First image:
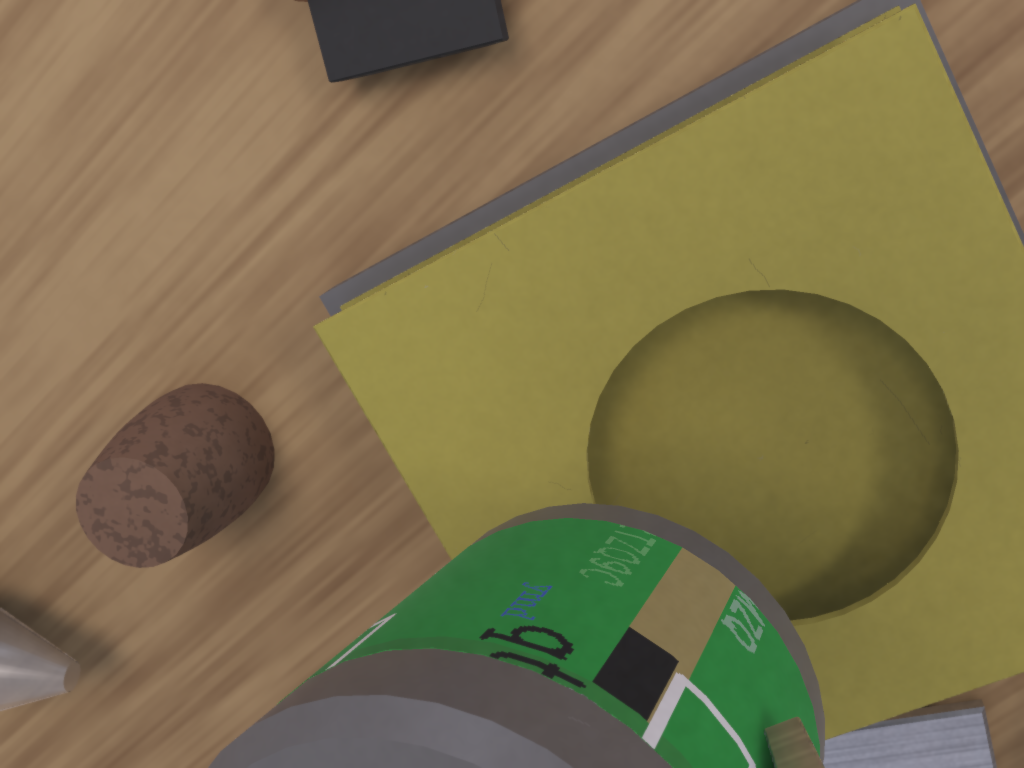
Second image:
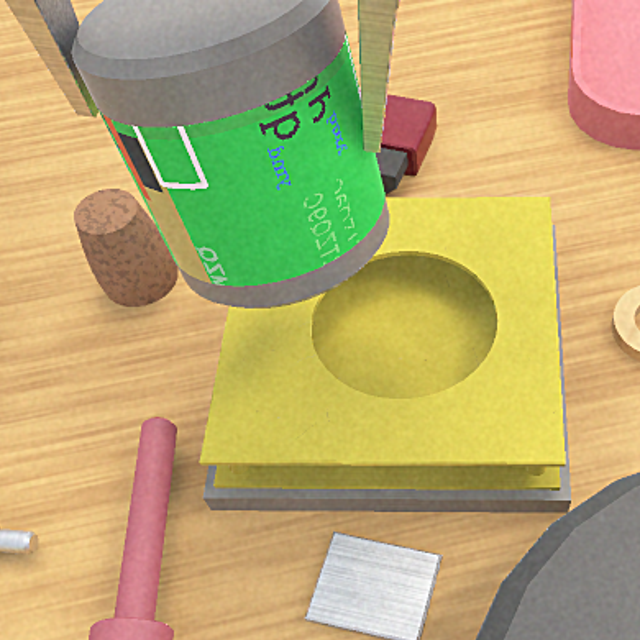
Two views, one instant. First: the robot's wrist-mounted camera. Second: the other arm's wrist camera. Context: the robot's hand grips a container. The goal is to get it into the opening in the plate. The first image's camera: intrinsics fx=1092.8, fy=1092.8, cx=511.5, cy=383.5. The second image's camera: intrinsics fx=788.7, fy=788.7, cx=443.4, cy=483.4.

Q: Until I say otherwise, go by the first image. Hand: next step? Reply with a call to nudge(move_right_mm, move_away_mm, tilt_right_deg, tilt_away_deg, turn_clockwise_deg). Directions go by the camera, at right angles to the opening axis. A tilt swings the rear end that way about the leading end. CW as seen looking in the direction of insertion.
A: nudge(17.0, -14.8, 12, 6, 0)
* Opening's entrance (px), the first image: (766, 466)
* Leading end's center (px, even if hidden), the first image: (612, 697)
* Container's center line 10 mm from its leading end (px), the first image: (584, 743)
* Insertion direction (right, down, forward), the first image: [0.17, -0.30, 0.94]
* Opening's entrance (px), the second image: (404, 320)
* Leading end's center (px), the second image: (287, 245)
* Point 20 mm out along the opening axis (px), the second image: (397, 263)
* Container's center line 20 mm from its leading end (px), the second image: (254, 155)
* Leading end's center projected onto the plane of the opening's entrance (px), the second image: (313, 338)
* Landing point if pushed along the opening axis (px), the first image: (632, 564)
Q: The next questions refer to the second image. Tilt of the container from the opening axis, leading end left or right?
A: Right
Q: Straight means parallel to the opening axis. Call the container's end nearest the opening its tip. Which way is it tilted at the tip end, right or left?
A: right
